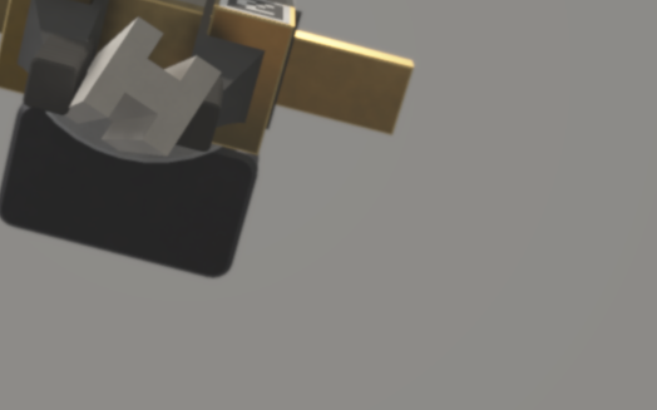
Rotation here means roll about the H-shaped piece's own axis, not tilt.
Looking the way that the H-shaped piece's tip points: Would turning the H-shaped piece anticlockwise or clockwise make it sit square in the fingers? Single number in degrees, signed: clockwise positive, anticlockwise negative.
18
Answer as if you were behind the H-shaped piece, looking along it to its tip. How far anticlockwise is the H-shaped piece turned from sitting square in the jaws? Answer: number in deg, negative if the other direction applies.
18
